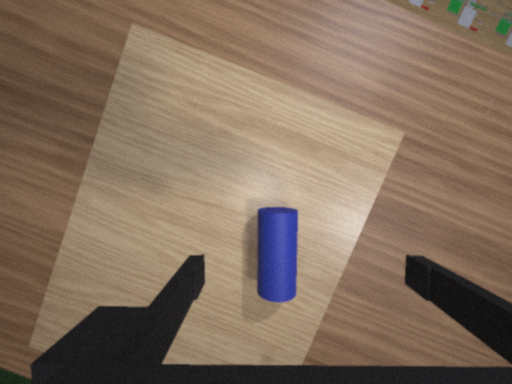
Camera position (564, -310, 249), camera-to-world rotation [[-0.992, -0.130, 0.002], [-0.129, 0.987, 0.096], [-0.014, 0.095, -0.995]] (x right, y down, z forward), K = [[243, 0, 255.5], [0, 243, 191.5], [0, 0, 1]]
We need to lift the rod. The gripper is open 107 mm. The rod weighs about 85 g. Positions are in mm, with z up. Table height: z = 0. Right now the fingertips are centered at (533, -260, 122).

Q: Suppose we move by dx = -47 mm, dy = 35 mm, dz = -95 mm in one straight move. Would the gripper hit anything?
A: Yes

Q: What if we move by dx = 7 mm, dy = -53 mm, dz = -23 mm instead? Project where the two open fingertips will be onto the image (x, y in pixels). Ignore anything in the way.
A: (211, 168) and (386, 168)

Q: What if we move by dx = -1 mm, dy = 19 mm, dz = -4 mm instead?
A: (204, 297) and (395, 298)

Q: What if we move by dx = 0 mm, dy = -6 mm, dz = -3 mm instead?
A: (207, 256) and (403, 256)

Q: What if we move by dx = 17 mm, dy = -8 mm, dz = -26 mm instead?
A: (188, 237) and (356, 237)

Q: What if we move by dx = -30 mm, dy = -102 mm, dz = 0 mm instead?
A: (286, 80) and (503, 78)

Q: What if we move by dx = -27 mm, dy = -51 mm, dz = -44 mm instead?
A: (265, 177) and (420, 177)

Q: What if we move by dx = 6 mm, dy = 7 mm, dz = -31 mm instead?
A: (205, 257) and (366, 258)

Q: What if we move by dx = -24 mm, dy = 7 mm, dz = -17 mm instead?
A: (248, 273) and (424, 273)
